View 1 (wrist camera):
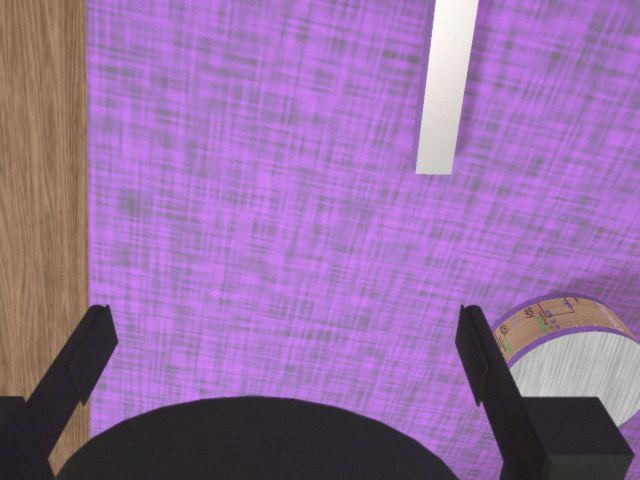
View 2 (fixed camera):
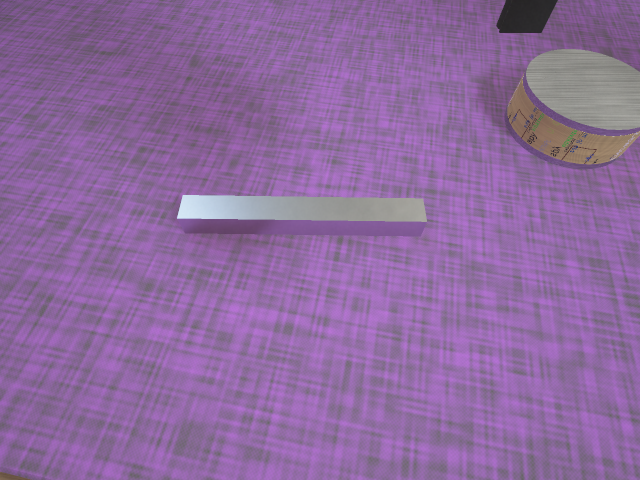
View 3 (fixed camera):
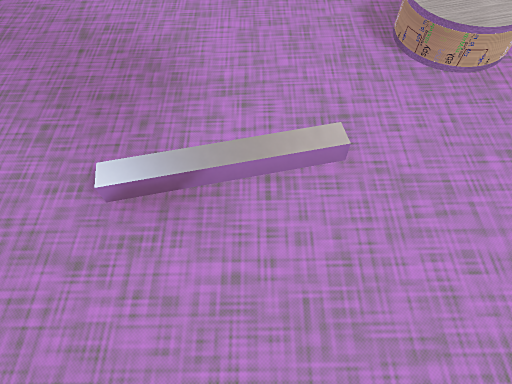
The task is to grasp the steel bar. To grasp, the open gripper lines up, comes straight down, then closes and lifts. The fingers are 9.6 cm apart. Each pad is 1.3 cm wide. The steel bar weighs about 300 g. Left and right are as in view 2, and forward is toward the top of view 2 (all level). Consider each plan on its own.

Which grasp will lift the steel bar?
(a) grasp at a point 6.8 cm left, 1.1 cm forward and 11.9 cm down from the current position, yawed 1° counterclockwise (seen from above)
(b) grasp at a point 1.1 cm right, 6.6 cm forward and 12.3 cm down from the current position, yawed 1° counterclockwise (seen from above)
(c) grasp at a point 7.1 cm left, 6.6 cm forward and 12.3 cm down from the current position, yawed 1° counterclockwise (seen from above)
(c)
